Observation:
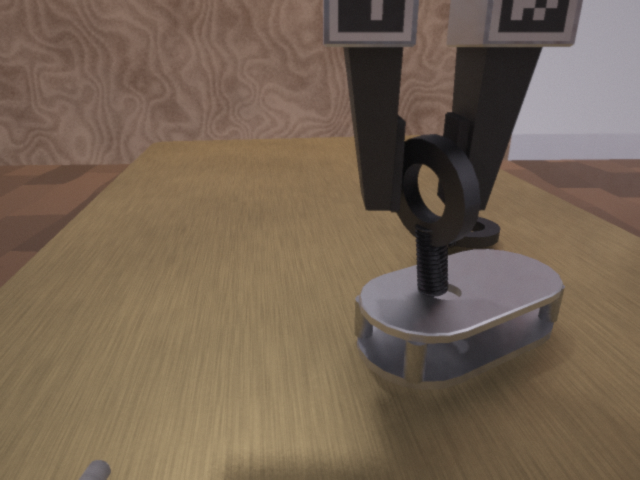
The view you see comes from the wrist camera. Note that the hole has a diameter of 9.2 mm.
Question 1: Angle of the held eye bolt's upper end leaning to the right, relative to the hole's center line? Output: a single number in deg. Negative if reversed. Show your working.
Leading end at [432, 289]
30 mm back along its center line: [430, 179]
If it were straight, that would be at [444, 176]
The difference has a component of 13.5 px to the left
At about 4.41 px/mm, that's 13.5 / 4.41 = 3.1 mm
Its upper end leans asin(3.1 / 30) = 6° that way, so its leading end points to the right
Answer: -6
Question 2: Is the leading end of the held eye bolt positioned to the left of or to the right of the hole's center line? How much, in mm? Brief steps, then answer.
Leading end at [432, 289], hole at [443, 290]
Gap along the axis ≈ 0.6 mm
Pushed straight in, it lands at [432, 291]
Its miss has a component of 11.0 px to the left
Scale that way ≈ 3.97 px/mm
Offset = 11.0 / 3.97 = 2.8 mm
Answer: 2.8 mm left
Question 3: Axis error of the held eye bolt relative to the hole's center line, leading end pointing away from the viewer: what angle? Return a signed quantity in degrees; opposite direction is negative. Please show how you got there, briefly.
If it were straight, the held eye bolt would be seen about 62° from end-on
It's seen about 57° from end-on
Its upper end leans 62 - 57 = 5° toward the viewer, so its leading end points away from the viewer
Answer: 5
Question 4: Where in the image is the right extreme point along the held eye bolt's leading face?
[447, 289]
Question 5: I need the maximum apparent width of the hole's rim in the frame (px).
36
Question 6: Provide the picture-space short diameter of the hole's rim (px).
17
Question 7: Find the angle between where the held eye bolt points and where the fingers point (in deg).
7
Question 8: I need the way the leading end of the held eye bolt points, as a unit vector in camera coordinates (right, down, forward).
[0.12, 0.90, 0.43]
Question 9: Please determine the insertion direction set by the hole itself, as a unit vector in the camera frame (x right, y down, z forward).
[0.00, 0.92, 0.38]
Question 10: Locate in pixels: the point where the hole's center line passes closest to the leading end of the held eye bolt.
[443, 288]
